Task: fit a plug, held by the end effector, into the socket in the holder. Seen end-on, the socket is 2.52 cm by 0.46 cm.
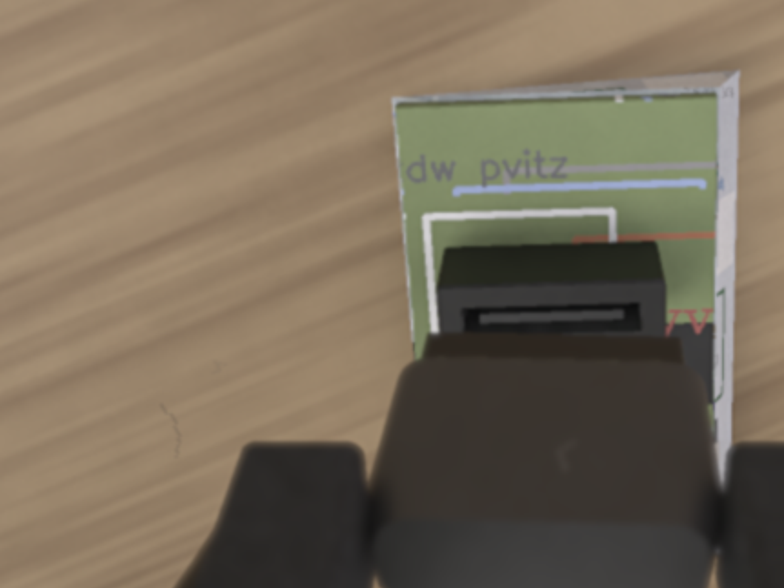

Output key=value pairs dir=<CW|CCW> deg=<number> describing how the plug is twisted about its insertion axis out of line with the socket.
dir=CW deg=2

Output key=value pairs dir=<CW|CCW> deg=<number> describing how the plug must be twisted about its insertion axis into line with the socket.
dir=CCW deg=2

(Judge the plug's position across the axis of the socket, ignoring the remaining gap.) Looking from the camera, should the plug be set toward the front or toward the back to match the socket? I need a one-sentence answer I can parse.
It should be set toward the back.

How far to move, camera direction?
19 mm away from the camera.

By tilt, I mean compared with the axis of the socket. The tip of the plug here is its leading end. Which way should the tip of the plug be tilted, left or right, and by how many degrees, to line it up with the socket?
Left, 2 degrees

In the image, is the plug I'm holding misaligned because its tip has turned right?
Yes
